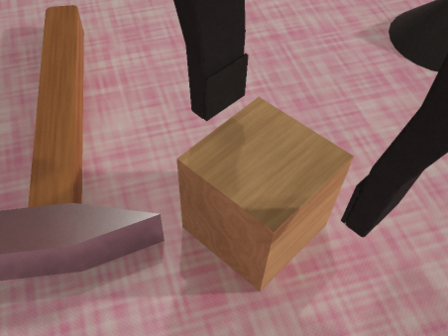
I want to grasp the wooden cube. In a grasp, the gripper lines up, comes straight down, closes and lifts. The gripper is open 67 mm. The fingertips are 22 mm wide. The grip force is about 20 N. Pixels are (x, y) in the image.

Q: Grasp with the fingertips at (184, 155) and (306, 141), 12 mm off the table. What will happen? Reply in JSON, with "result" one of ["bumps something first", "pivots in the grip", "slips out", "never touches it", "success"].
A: {"result": "slips out"}
